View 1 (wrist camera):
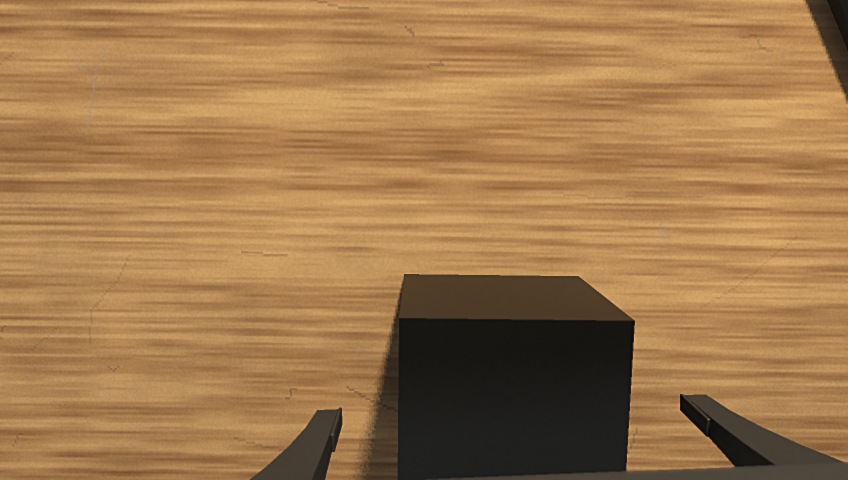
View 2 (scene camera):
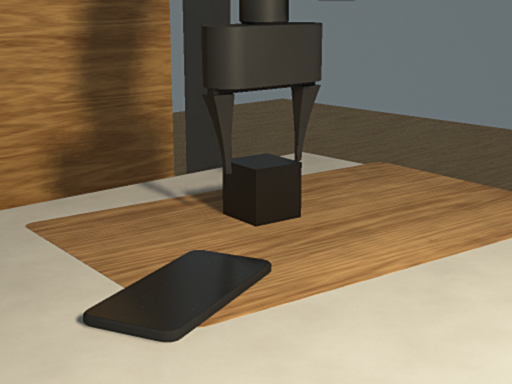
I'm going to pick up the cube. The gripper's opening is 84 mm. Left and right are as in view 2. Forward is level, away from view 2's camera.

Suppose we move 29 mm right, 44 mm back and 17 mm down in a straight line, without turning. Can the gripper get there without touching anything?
Yes
